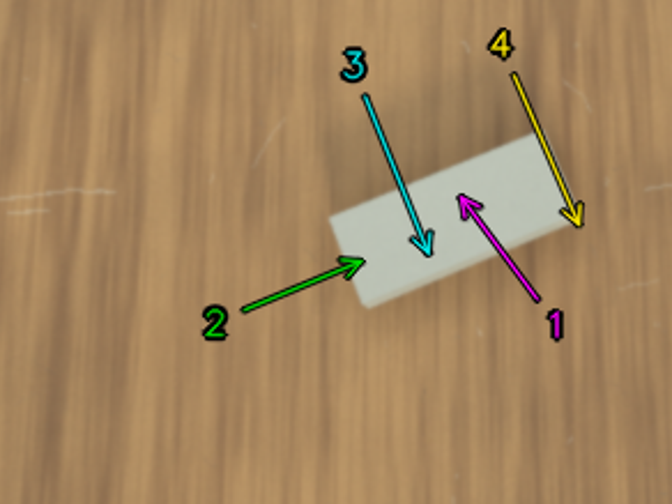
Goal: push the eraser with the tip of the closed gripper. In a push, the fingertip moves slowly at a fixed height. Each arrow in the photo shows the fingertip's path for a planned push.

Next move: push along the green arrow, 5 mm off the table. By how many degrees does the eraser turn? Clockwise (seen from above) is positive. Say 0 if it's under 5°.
0
